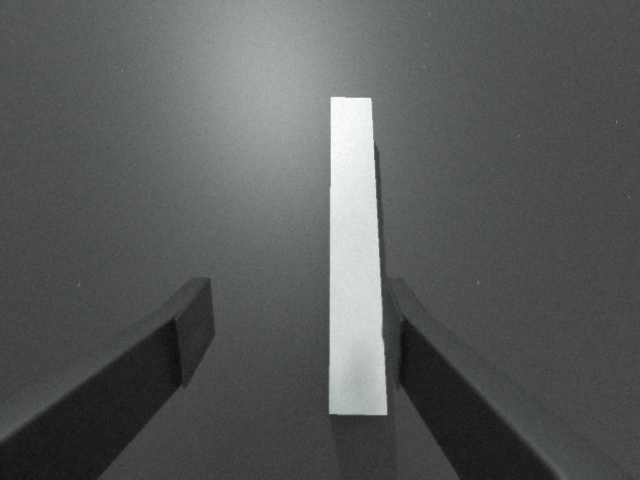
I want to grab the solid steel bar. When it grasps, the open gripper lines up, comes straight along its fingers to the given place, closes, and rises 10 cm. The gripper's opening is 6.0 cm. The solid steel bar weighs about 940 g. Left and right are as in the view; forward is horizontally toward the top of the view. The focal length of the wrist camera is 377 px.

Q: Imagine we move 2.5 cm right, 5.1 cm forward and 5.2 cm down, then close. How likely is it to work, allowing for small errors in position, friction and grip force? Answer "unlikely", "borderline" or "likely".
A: borderline

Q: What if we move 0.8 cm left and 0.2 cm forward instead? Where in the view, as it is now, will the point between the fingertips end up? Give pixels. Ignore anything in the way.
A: (275, 301)

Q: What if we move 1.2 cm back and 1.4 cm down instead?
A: (300, 347)

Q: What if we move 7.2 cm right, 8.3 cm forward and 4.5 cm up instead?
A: (512, 26)

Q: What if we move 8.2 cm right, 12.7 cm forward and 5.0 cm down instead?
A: (442, 121)

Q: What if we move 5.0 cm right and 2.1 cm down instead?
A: (424, 319)

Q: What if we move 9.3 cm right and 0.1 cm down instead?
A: (560, 306)

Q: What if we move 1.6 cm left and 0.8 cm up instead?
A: (249, 301)
